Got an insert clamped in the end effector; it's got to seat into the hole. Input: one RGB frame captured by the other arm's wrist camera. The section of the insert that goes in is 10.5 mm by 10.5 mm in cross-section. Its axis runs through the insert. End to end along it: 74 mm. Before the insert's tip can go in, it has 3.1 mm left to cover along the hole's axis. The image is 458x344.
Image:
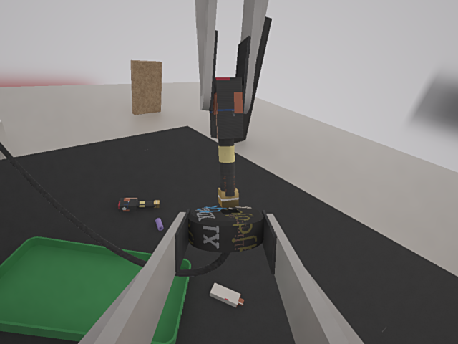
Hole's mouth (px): (229, 211)
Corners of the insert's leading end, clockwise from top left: (219, 203), (234, 201), (238, 206), (222, 208)
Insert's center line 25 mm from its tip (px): (227, 165)
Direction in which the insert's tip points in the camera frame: [0.04, 0.98, 0.19]
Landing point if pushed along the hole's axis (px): (228, 209)
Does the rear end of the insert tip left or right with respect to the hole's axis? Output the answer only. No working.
Left
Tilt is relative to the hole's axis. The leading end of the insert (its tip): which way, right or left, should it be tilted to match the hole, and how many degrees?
Left, 2°
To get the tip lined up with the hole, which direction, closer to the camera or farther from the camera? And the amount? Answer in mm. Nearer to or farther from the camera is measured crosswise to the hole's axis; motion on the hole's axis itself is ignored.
Can't tell exactly from this view: somewhere between 7.0 mm closer and 5.0 mm farther. A closer look or another angle would help.
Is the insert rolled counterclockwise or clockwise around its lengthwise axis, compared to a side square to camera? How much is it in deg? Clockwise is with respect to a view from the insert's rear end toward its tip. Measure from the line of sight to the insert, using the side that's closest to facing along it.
Can't tell exactly from this view: probably between 7° counterclockwise and 35° counterclockwise. I'd look again from closer, or from another side.
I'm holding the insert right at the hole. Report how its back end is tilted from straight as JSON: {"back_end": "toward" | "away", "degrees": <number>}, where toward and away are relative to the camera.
{"back_end": "toward", "degrees": 7}
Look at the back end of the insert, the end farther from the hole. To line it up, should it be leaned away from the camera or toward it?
Away
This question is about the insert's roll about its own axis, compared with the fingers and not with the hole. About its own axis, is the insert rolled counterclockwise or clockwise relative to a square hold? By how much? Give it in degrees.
Can't tell exactly from this view: probably between 14° clockwise and 14° counterclockwise. I'd look again from closer, or from another side.
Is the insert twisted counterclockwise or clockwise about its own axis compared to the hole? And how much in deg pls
Can't tell exactly from this view: probably between 7° clockwise and 22° counterclockwise. A closer look or another angle would help.
